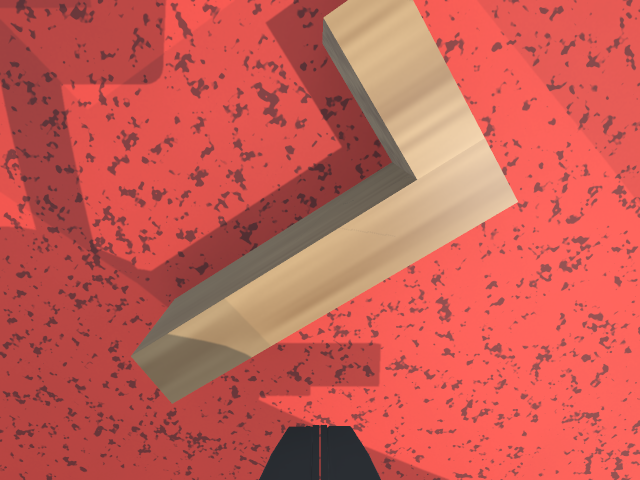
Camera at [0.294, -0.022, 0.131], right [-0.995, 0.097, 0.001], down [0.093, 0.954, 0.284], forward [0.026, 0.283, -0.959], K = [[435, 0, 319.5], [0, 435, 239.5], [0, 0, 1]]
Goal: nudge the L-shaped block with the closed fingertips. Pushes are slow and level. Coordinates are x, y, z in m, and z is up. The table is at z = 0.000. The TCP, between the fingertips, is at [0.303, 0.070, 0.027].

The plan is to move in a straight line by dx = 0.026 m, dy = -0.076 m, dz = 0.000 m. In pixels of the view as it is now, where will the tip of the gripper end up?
[182, 190]

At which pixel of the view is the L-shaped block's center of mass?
[335, 214]

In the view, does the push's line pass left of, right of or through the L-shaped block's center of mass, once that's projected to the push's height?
Left of it

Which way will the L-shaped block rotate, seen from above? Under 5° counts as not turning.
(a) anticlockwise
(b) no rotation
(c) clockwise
c

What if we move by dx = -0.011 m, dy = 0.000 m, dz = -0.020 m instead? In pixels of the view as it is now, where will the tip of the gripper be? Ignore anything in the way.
[352, 395]
